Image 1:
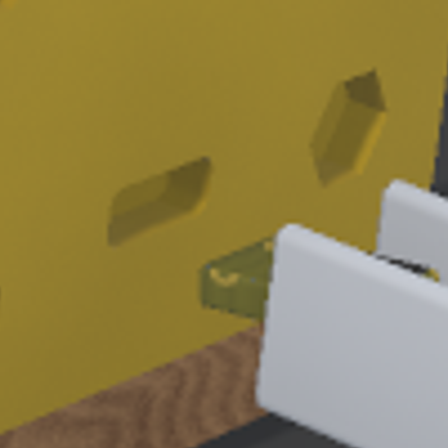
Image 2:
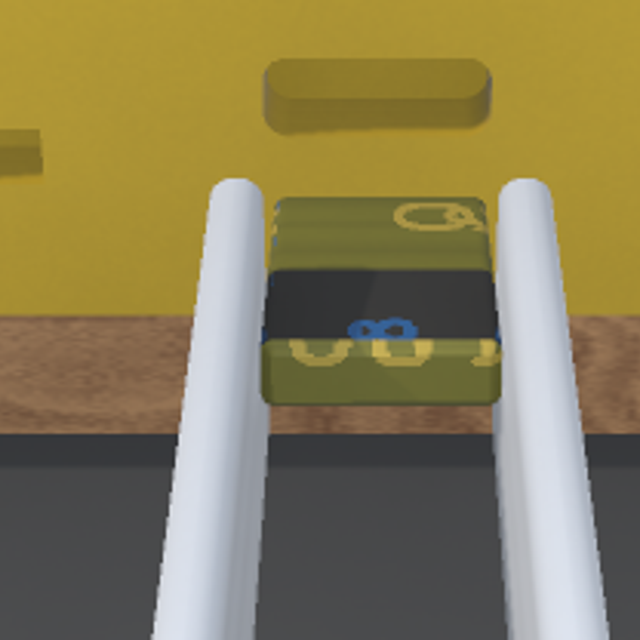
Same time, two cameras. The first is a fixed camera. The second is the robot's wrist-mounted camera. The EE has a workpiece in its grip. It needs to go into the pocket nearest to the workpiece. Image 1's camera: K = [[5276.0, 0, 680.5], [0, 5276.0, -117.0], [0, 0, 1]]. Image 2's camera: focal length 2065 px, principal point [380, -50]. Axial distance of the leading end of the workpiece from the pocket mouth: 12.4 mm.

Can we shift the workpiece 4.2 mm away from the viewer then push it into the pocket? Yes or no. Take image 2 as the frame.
No. That move goes the wrong way. Swing the workpiece's tail end 8° away from the viewer, pivoting on its leading end. Move the workpiece 4.2 mm toward the viewer. Then guide it straight in.
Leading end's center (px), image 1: [238, 267]
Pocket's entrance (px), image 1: [160, 202]
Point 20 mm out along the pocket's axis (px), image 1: [291, 256]
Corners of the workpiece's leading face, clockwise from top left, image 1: [198, 269], [277, 236], [277, 265], [198, 298]
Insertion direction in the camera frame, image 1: [-0.82, -0.29, 0.49]
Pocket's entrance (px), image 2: [377, 97]
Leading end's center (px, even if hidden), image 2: [380, 222]
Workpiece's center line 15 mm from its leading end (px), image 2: [380, 315]
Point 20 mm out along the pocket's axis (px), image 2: [376, 233]
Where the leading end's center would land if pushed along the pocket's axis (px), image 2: [380, 139]
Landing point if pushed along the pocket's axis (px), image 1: [157, 233]
